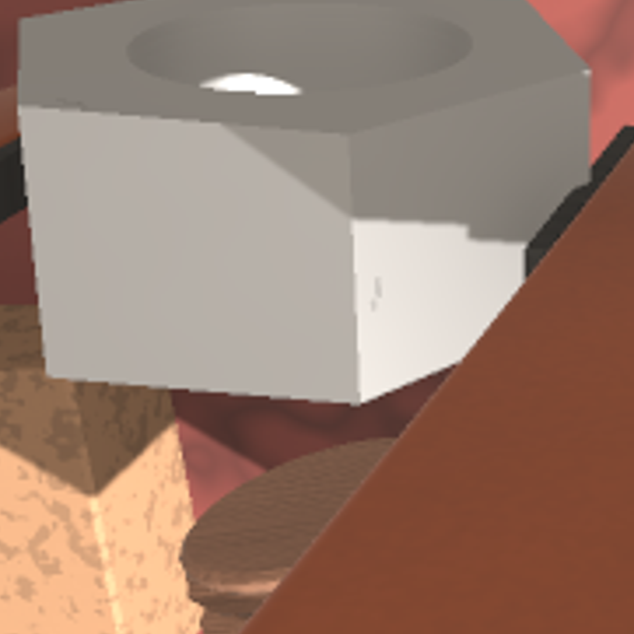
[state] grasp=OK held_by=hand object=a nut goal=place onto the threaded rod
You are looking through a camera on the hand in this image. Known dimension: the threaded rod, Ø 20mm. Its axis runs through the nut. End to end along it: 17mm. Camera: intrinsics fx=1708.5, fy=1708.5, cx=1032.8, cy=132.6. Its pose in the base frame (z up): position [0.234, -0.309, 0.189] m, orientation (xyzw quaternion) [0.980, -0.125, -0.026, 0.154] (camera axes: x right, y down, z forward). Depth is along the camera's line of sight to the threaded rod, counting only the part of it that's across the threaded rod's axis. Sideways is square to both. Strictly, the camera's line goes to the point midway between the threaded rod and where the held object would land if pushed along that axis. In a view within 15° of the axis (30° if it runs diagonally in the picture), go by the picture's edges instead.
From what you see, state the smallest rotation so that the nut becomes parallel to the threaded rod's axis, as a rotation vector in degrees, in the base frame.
[-1, 0, 13]

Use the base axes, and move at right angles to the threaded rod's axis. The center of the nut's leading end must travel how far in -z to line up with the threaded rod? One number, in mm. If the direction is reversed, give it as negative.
-0.2

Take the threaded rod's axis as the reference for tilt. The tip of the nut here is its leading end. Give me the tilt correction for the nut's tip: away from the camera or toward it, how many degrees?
Toward the camera, 7°

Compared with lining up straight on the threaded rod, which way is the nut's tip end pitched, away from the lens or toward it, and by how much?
Away from the lens, 7°

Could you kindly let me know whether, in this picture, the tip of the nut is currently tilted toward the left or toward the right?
The tip is tilted toward the left.

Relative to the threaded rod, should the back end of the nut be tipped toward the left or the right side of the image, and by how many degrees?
Toward the left side, 12 degrees

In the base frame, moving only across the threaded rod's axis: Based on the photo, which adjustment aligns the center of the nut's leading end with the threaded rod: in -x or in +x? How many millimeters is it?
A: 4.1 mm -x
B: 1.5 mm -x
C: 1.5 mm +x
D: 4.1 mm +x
A

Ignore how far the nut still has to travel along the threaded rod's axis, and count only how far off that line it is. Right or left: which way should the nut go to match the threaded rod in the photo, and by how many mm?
Left, 3.7 mm

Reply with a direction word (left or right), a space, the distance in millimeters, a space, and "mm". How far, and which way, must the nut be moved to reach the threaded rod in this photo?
left 3.7 mm

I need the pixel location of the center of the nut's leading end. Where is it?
(318, 284)

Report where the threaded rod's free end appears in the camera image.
(322, 500)

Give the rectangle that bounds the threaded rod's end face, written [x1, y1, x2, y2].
[185, 438, 453, 572]

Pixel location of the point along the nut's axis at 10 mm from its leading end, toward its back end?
(310, 146)

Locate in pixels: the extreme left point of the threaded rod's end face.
(185, 547)

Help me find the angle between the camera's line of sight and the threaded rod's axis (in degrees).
66

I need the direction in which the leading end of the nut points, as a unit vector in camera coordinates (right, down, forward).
[-0.08, 0.95, 0.32]

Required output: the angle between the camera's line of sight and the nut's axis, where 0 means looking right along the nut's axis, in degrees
66

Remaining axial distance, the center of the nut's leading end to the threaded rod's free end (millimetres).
16.0 mm

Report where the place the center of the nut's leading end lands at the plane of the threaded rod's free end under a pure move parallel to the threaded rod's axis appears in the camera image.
(380, 492)

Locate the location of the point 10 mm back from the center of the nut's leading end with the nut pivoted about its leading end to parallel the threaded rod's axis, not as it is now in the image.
(276, 146)
